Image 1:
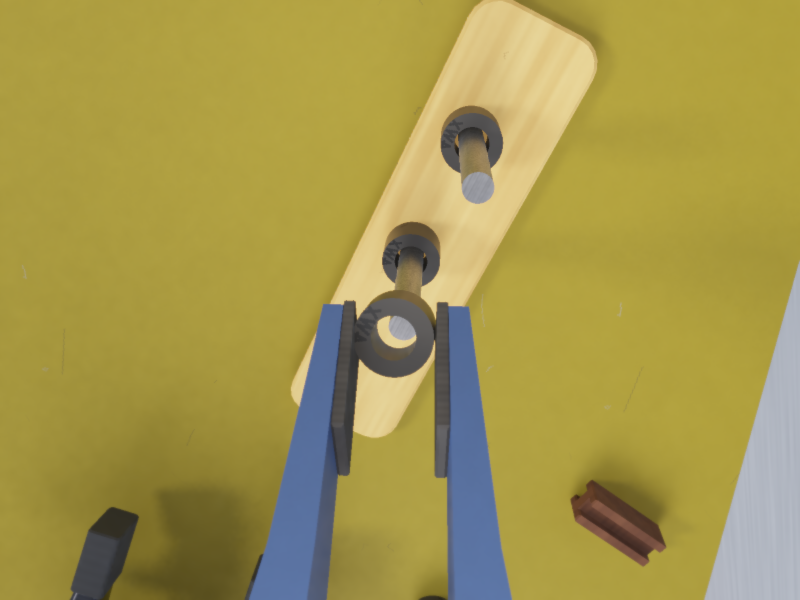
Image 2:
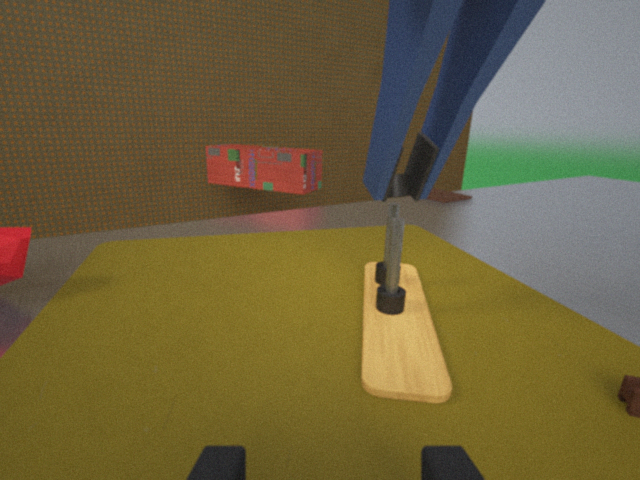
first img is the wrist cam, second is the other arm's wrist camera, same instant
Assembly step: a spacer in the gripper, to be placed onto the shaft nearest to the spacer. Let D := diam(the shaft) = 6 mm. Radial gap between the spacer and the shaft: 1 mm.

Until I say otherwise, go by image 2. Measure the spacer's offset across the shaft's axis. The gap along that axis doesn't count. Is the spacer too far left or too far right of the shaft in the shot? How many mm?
Left, 2.6 mm
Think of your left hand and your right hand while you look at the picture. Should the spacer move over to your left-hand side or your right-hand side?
It should move over to the right-hand side.
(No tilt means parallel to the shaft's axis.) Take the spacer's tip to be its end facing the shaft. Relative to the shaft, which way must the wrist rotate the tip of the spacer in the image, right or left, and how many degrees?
Left, 9 degrees
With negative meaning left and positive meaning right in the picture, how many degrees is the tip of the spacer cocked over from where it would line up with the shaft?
9°
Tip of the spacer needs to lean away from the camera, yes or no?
Yes
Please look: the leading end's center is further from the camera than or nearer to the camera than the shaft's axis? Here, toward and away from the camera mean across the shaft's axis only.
further
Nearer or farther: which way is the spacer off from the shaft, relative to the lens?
Farther
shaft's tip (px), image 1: (403, 327)
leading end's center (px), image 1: (398, 327)
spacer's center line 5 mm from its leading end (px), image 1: (396, 332)
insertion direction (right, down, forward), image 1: [0.05, -0.41, 0.91]
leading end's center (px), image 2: (394, 197)
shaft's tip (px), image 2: (398, 219)
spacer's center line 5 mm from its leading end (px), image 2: (393, 186)
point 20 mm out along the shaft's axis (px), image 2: (402, 174)
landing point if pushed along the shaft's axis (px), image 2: (392, 216)
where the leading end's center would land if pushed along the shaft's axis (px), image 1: (401, 306)
